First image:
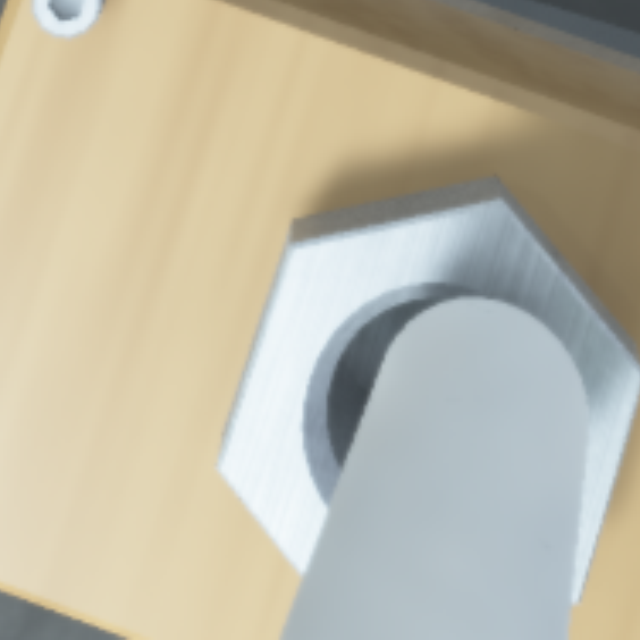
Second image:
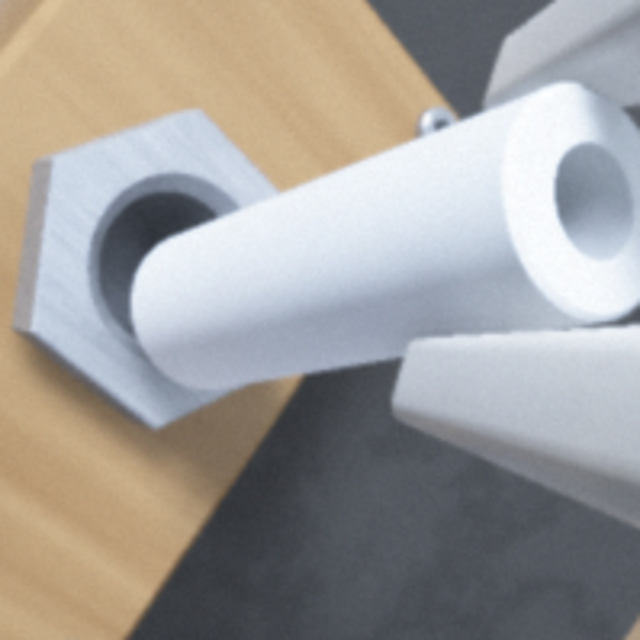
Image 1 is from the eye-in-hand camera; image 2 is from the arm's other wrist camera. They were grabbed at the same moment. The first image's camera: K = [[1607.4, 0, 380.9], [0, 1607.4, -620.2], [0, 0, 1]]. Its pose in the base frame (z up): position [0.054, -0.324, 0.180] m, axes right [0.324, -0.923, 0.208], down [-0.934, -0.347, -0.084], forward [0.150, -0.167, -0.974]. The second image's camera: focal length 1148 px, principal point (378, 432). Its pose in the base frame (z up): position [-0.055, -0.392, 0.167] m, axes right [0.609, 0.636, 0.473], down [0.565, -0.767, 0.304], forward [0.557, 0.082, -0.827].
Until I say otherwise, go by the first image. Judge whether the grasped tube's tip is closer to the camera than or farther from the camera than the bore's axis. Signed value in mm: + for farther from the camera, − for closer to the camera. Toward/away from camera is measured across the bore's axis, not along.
-2
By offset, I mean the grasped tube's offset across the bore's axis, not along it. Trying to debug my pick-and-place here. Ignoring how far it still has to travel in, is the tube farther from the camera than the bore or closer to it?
Closer
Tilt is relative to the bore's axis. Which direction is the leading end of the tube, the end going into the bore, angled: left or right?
right
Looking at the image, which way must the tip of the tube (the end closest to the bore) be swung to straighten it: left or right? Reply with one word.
left
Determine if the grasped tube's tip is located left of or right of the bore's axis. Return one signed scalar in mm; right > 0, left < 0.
+4
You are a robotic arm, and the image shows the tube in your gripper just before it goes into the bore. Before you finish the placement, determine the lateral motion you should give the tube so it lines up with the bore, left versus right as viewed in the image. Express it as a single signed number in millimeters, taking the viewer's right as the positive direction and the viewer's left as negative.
-4 mm
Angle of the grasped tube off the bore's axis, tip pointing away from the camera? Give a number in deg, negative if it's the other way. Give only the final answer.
-1
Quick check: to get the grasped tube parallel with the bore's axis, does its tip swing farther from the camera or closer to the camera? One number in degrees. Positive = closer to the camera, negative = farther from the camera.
-1
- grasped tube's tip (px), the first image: (481, 411)
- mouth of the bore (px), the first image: (432, 423)
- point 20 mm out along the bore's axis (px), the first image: (443, 557)
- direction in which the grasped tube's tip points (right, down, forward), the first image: [0.18, 0.12, 0.98]
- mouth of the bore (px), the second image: (178, 270)
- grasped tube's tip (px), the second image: (203, 311)
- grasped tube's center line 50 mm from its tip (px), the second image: (516, 223)
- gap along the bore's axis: 4 mm
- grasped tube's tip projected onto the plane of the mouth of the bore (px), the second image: (187, 310)
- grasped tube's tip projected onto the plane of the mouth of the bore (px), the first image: (478, 390)
